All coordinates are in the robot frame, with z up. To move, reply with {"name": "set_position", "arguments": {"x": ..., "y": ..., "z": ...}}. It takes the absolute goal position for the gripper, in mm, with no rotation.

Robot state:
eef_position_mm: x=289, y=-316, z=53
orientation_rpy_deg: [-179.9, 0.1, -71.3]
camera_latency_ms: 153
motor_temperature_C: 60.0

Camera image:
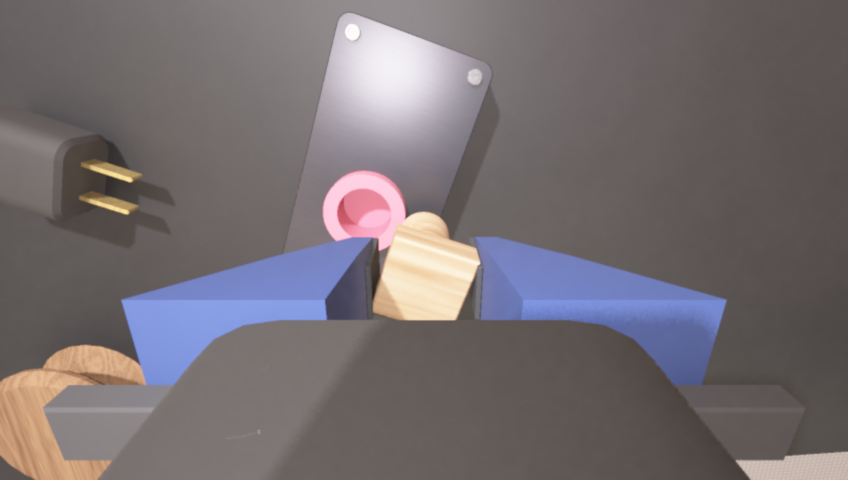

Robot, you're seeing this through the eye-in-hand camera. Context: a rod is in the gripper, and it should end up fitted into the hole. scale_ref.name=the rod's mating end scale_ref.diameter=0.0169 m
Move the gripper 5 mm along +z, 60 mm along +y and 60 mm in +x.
{"name": "set_position", "arguments": {"x": 349, "y": -256, "z": 58}}
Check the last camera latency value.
153 ms
